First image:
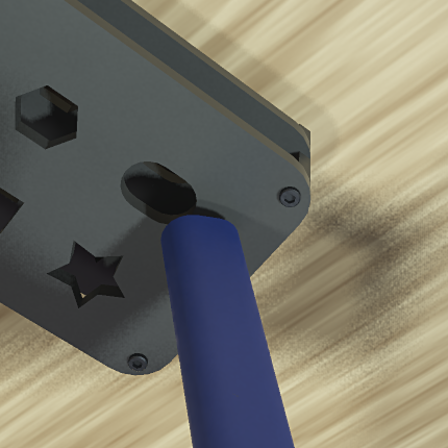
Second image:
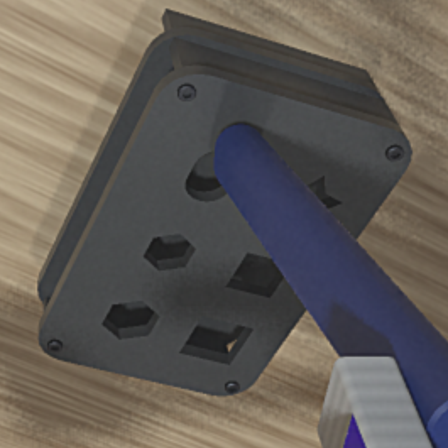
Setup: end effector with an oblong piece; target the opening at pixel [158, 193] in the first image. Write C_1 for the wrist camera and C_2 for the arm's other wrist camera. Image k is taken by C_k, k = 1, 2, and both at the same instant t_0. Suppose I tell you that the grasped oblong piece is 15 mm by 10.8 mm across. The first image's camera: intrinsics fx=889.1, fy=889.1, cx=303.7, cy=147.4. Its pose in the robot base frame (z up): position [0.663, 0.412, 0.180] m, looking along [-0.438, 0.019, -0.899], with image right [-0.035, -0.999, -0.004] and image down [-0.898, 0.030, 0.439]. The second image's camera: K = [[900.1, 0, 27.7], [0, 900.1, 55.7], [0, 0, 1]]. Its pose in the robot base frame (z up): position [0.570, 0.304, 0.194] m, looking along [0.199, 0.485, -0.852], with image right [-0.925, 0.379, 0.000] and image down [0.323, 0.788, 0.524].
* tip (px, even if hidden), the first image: (199, 236)
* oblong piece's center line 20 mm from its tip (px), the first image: (215, 311)
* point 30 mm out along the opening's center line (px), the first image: (130, 283)
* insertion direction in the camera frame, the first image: [0.00, -0.44, 0.90]
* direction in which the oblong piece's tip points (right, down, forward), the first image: [-0.23, -0.57, 0.79]
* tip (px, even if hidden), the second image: (237, 155)
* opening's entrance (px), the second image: (212, 176)
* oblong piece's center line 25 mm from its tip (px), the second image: (275, 203)
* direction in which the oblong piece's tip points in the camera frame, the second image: [-0.07, -0.27, 0.96]
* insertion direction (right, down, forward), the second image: [0.00, -0.52, 0.85]
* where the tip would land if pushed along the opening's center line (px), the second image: (233, 142)
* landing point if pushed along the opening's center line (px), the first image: (202, 224)

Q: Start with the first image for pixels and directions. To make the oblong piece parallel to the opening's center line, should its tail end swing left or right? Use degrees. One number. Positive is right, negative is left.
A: -16

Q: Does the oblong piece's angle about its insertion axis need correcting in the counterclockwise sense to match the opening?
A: No.

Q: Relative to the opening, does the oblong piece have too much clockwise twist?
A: No.

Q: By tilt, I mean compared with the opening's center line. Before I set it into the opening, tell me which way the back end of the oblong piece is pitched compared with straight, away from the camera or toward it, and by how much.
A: Away from the camera by 5°

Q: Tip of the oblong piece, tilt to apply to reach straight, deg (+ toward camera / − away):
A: -5°

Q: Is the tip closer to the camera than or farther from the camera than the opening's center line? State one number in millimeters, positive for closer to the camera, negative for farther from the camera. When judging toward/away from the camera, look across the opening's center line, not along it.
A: -4.3

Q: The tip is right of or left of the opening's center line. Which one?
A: right

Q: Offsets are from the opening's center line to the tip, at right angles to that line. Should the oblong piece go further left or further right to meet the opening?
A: left

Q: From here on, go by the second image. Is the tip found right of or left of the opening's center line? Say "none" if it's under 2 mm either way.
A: right

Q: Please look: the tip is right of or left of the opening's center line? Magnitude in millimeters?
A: 6.6 mm right

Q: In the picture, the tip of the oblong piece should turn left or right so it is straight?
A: right

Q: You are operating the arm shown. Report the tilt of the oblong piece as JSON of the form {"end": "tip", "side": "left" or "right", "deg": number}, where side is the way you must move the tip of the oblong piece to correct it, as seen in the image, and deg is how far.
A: {"end": "tip", "side": "right", "deg": 9}

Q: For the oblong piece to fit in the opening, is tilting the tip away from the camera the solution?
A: No

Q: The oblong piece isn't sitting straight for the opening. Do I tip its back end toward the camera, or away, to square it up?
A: Away
